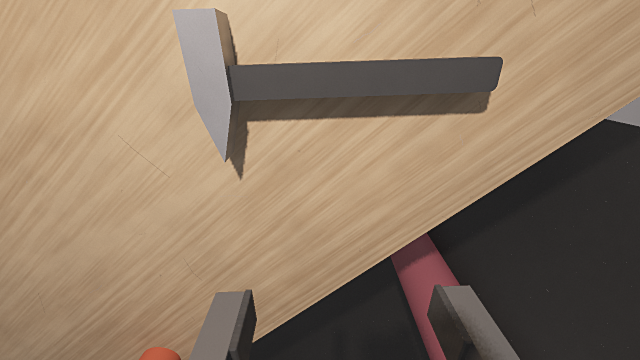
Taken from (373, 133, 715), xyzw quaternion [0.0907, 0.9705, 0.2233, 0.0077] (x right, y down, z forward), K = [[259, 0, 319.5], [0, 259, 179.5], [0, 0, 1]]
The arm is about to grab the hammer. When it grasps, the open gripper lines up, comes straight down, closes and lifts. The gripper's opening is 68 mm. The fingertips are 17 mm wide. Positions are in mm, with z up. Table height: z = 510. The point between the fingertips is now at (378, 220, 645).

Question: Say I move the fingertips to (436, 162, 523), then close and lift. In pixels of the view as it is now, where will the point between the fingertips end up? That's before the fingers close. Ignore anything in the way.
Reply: (234, 114)

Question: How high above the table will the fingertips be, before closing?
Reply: 13 mm

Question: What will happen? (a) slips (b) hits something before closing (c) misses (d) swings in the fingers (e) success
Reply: e
